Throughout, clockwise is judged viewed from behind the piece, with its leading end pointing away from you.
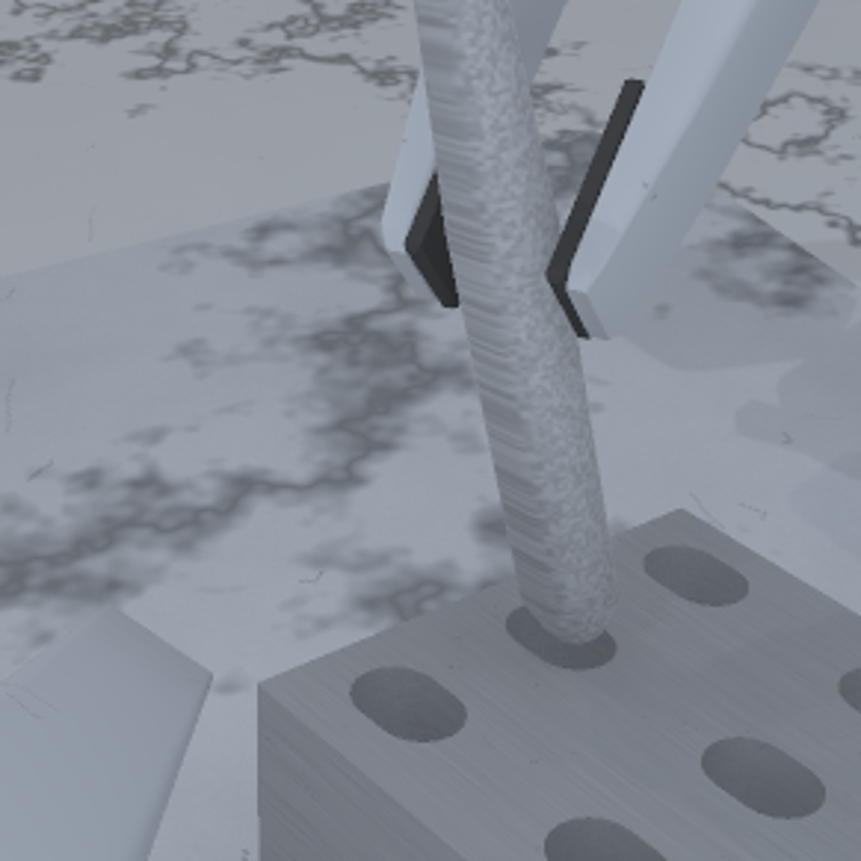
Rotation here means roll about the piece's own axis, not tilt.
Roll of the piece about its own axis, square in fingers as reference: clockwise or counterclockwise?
Clockwise
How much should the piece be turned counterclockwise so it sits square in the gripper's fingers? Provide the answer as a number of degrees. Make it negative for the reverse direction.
25.1
